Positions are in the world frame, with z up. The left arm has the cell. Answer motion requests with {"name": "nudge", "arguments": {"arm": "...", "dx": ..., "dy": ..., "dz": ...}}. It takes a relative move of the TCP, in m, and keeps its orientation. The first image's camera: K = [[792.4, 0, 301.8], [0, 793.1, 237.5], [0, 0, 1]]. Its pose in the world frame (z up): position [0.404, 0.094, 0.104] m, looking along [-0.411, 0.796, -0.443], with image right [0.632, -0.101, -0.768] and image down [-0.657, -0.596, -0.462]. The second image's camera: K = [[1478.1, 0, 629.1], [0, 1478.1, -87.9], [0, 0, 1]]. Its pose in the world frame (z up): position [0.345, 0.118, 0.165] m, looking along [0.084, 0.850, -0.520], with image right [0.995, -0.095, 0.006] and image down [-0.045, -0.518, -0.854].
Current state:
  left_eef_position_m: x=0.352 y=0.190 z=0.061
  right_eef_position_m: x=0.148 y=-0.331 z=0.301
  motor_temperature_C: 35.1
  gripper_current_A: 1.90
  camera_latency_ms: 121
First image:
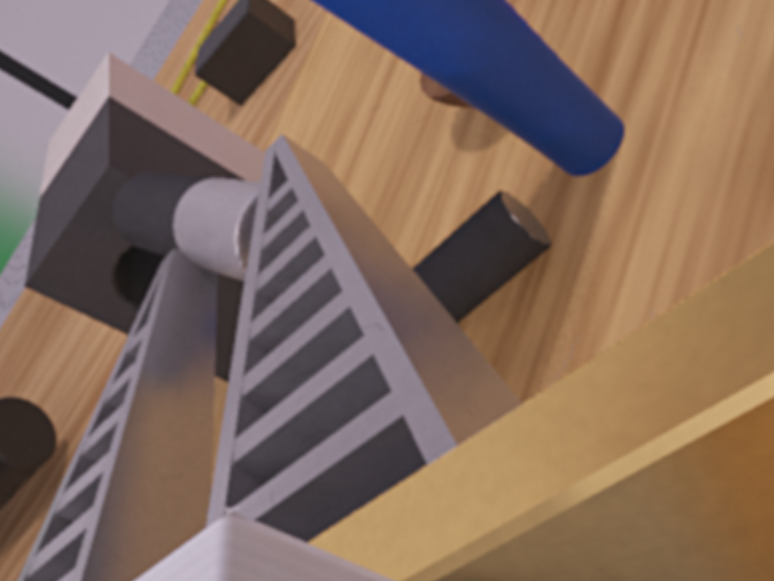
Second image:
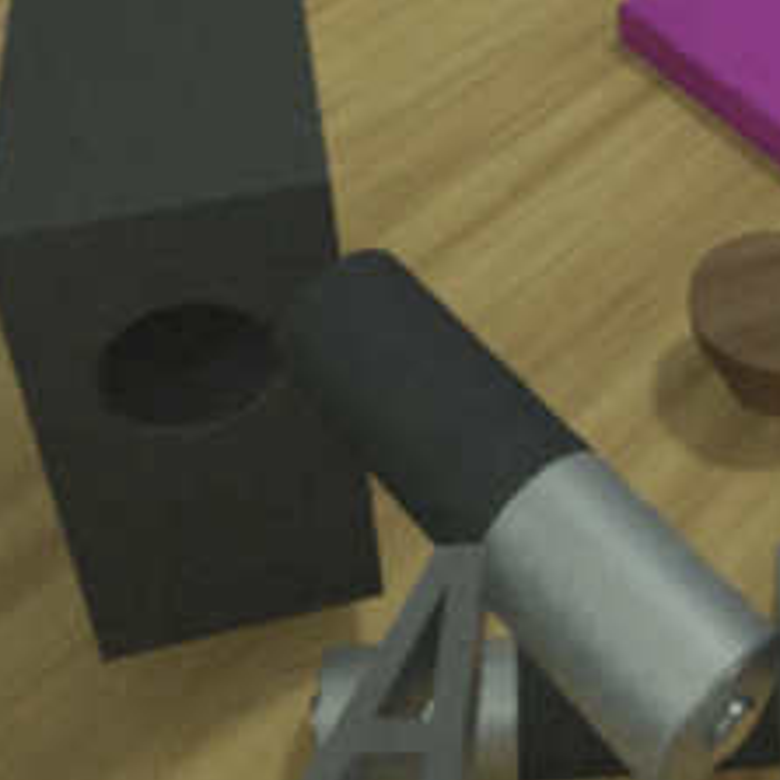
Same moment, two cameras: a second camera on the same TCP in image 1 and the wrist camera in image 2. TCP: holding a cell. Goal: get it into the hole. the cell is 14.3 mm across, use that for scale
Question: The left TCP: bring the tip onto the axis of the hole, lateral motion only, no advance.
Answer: {"name": "nudge", "arguments": {"arm": "left", "dx": -0.015, "dy": -0.003, "dz": -0.012}}
